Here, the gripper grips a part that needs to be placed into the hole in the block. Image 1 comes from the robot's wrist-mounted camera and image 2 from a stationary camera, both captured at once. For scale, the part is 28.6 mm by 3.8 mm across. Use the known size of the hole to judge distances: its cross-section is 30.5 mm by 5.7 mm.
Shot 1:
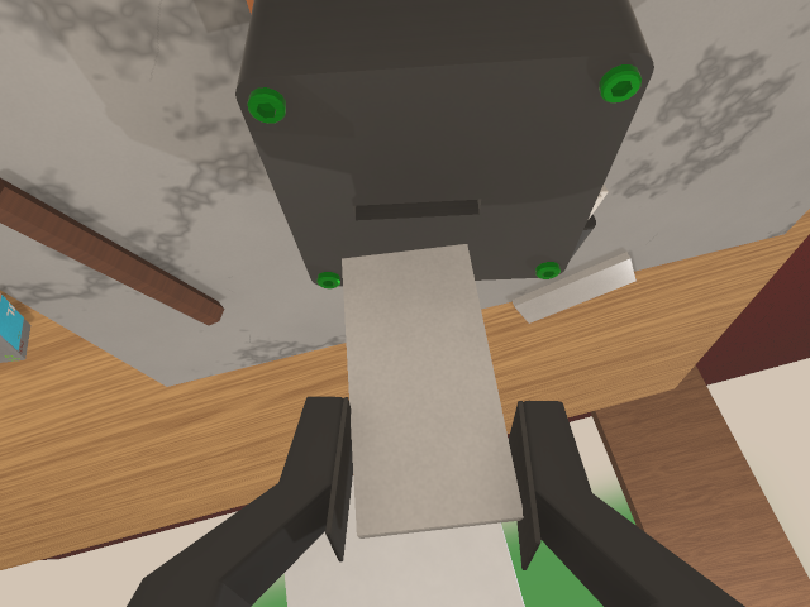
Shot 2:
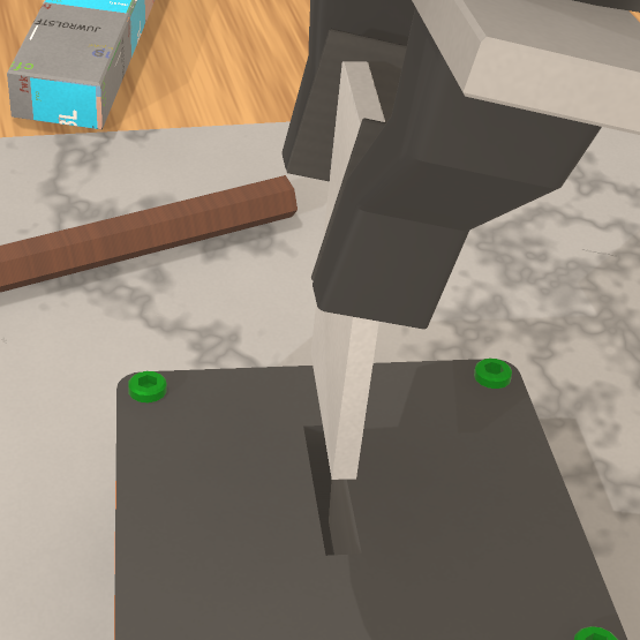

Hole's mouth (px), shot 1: (416, 210)
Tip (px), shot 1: (404, 255)
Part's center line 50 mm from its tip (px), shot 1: (434, 482)
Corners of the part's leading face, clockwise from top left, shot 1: (341, 258), (467, 243), (466, 252), (344, 267)
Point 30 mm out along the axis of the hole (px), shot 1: (421, 322)
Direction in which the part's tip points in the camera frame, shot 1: [-0.10, -0.86, 0.50]
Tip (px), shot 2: (332, 413)
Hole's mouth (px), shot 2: (330, 486)
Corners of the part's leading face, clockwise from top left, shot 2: (310, 354), (332, 353), (356, 479), (331, 480)
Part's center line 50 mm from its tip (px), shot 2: (364, 159)
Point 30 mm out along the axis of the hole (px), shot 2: (341, 340)
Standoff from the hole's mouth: 12.8 mm
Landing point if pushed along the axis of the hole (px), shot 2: (328, 472)
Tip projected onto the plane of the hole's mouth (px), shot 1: (403, 211)
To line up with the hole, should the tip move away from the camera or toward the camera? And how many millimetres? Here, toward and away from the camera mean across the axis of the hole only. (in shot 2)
Toward, 3.1 mm
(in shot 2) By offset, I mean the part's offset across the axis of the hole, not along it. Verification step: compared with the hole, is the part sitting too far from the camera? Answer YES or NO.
YES
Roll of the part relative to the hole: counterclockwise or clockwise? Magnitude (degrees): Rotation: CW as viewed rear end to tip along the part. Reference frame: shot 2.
0°
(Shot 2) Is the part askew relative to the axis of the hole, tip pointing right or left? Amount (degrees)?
Left, 2°
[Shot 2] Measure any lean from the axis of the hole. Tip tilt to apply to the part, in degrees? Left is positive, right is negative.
-2°
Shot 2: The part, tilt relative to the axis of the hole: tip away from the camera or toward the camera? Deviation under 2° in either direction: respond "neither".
Away
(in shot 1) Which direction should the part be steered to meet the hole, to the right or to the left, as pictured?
It should be steered to the right.
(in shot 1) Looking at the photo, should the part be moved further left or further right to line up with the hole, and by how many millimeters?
Further right, 3.2 mm
